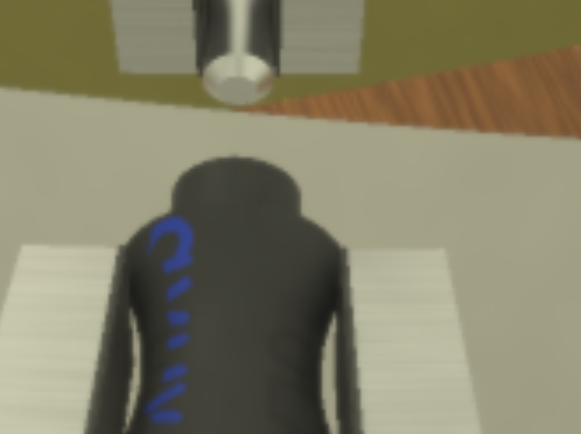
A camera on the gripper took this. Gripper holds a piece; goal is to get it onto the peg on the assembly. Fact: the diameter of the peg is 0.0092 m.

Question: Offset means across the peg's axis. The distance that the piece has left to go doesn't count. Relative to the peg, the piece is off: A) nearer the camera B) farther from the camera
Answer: A
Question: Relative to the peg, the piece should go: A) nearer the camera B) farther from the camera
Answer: B
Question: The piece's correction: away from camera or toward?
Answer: Away from the camera.
